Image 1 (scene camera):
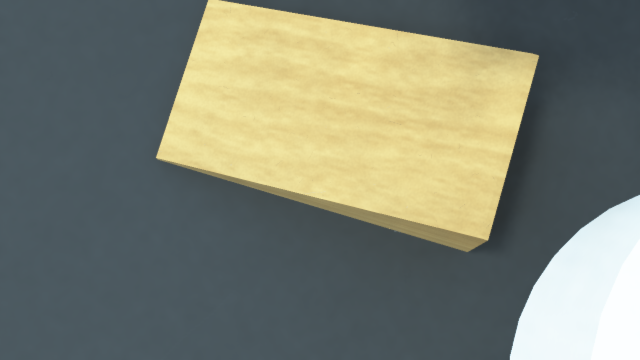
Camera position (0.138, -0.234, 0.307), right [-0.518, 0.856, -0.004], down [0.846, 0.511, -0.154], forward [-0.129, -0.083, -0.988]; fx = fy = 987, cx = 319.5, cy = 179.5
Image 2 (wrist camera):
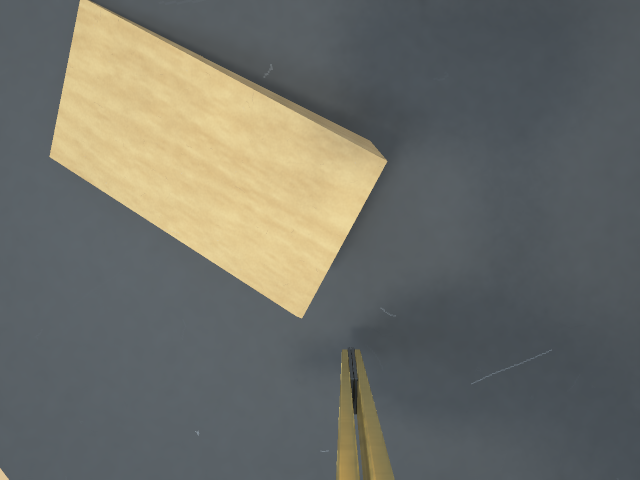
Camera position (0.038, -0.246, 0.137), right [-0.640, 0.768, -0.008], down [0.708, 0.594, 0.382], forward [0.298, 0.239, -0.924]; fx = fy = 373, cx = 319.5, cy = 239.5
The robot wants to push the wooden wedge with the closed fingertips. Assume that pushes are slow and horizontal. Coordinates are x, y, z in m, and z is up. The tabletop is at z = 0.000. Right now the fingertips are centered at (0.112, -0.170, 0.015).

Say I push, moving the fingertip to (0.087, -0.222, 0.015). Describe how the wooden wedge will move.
It slides along with almost no turn.
